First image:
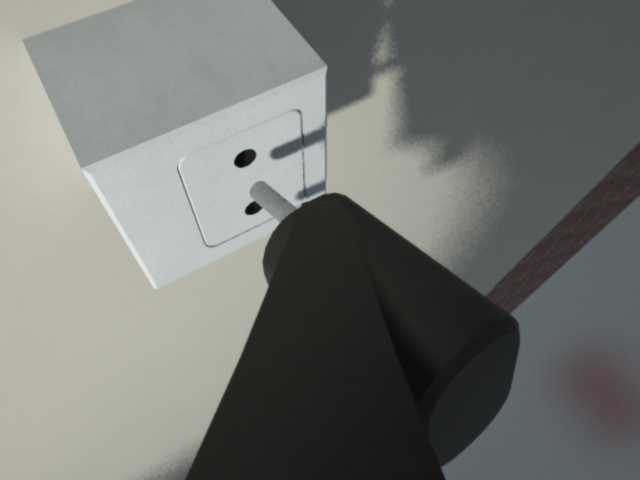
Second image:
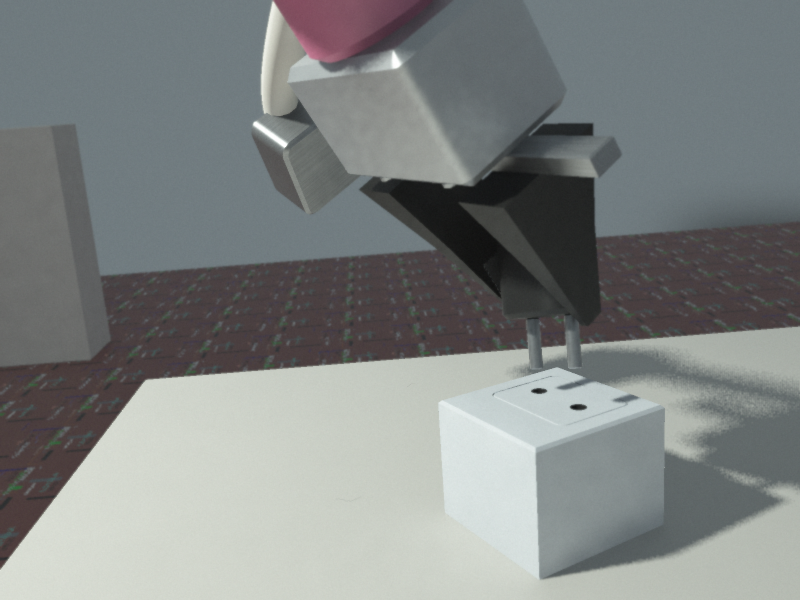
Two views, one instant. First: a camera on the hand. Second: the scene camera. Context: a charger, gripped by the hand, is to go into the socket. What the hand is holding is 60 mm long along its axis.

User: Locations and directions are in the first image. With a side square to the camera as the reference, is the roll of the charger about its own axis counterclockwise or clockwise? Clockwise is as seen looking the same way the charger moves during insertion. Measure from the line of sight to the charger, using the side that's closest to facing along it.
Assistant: clockwise

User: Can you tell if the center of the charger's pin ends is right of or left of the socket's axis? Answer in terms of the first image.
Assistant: left

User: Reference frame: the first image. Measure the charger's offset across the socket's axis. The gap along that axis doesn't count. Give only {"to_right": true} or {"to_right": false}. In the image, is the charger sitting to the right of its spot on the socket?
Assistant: {"to_right": false}

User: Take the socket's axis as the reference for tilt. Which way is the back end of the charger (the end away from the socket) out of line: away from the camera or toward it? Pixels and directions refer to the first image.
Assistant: Toward it

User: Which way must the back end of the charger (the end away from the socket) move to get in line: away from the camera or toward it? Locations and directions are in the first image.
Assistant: Away from the camera

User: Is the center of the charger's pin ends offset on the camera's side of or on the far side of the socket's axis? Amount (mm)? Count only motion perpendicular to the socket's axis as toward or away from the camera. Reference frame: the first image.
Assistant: far side, 0.1 mm
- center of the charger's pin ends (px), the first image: (267, 220)
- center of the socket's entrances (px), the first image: (250, 184)
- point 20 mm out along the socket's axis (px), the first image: (291, 248)
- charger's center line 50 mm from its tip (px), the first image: (429, 365)
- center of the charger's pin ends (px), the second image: (555, 368)
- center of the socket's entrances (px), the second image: (558, 398)
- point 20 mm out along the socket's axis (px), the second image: (556, 340)
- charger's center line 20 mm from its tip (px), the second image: (550, 306)
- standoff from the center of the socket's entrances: 10.6 mm
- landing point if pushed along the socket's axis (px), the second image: (556, 399)
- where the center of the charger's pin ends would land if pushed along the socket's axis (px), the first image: (246, 187)
